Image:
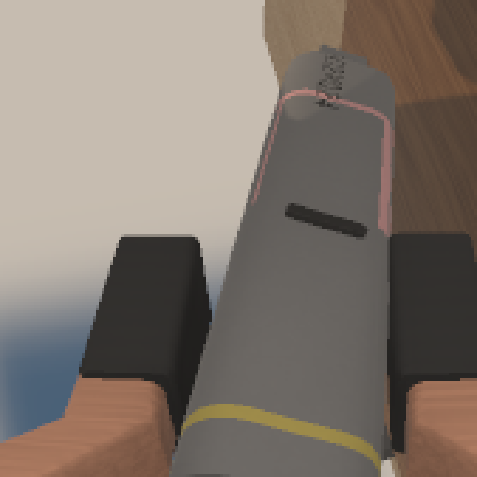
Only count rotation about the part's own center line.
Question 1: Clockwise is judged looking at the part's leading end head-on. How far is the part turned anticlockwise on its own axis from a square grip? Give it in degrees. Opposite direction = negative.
18.1
